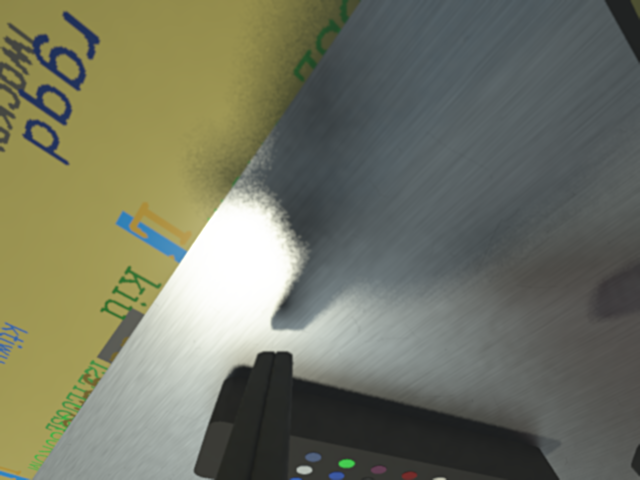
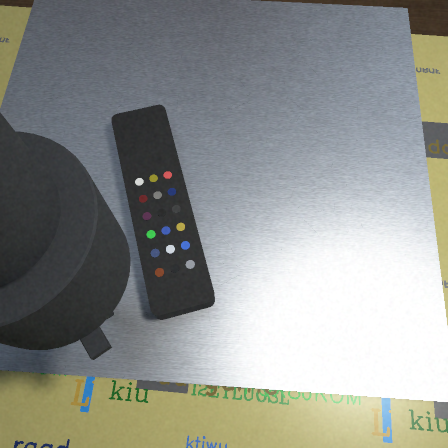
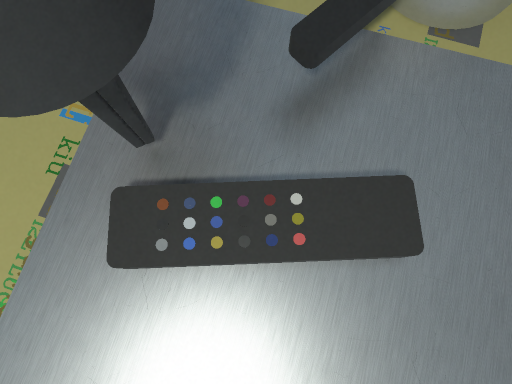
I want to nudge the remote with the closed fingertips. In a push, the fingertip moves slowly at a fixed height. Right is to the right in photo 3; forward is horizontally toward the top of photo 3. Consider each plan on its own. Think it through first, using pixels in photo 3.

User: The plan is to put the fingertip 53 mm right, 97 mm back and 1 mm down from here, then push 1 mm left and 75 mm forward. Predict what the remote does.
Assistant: Center of mass: (263, 222)
Path: (222, 296) to (224, 173)
Looking along the push, its line passes 25 mm left of the center of mass.
Pushing on the left turns it clockwise.
Answer: It slides, and turns clockwise by about 35° (seen from above).

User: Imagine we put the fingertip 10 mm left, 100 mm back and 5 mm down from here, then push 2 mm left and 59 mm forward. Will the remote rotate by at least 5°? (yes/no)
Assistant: Center of mass: (263, 222)
Path: (117, 300) to (122, 204)
Looking along the push, its line passes 90 mm left of the center of mass.
Pushing on the left turns it clockwise.
Answer: yes
